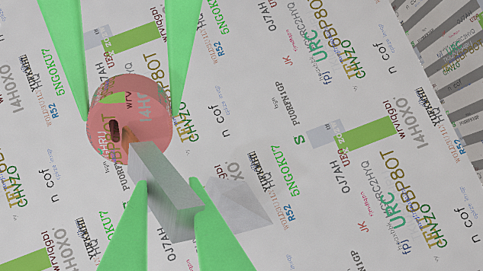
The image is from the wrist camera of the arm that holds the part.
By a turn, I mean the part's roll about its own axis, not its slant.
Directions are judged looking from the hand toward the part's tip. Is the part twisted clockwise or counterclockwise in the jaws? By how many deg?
clockwise, 10 degrees
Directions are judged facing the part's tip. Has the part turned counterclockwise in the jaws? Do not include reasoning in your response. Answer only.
yes
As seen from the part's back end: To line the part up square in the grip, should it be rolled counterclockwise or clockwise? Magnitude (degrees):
counterclockwise, 10 degrees
